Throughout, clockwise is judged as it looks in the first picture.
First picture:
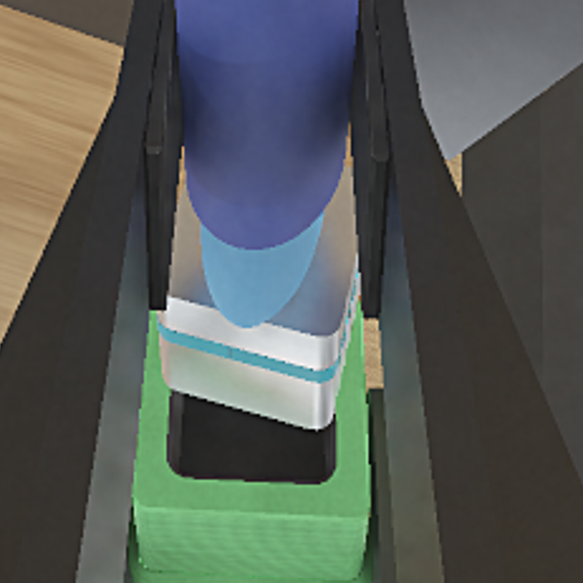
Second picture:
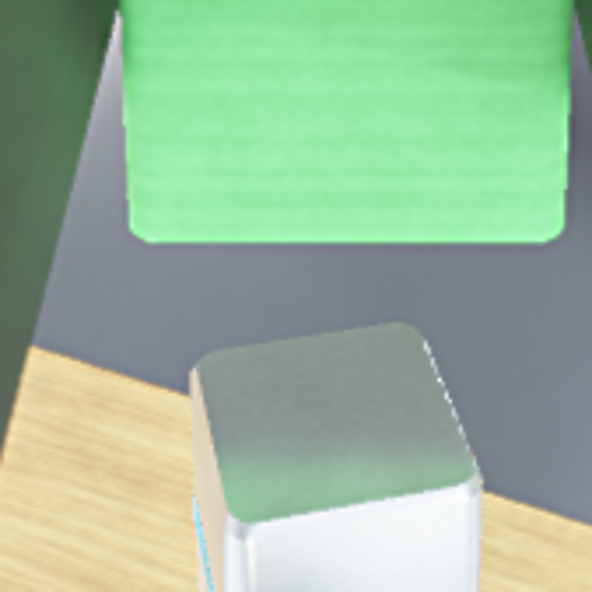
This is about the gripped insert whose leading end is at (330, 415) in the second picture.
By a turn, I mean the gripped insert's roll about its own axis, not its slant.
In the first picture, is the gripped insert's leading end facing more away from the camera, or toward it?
away
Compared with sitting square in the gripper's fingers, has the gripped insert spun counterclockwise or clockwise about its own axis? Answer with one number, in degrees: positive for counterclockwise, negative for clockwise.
-13
